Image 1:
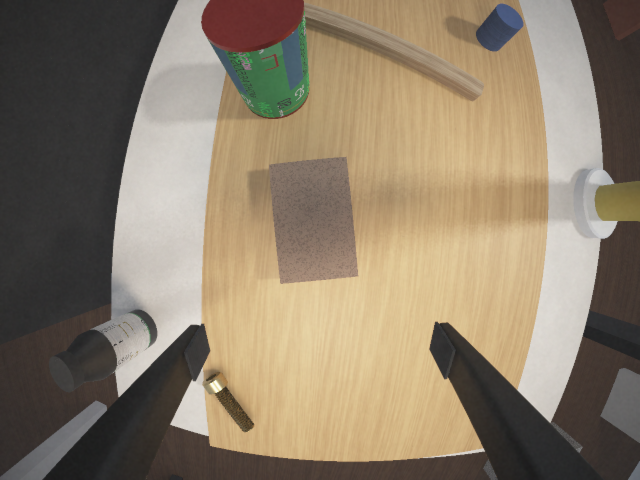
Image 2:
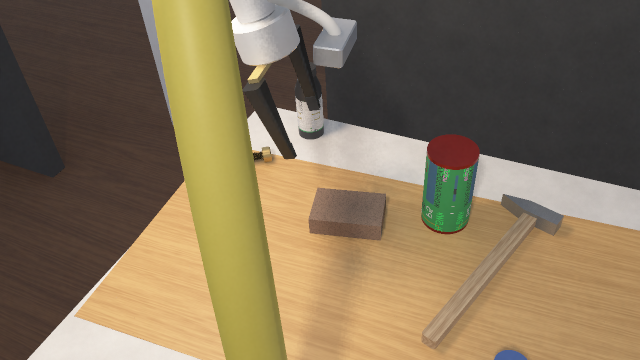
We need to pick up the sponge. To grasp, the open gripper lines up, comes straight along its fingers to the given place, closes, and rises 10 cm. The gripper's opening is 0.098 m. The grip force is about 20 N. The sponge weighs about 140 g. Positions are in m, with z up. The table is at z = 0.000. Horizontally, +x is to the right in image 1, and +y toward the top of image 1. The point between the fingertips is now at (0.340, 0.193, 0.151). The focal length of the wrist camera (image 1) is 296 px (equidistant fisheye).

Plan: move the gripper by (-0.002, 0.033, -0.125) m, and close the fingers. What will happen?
It's held firmly, and lifts cleanly.

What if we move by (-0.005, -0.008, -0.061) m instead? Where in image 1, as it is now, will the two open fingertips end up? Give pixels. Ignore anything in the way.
(235, 315) and (389, 314)

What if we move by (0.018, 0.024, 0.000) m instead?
(244, 284) and (472, 280)

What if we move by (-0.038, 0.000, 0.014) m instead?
(121, 338) and (349, 353)

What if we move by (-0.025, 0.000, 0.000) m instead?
(159, 331) and (376, 338)
